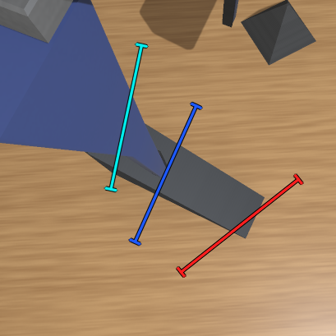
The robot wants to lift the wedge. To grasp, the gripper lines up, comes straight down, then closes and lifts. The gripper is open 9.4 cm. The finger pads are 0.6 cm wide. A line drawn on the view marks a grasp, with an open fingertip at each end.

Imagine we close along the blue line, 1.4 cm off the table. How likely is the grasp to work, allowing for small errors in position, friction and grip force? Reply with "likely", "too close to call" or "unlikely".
likely
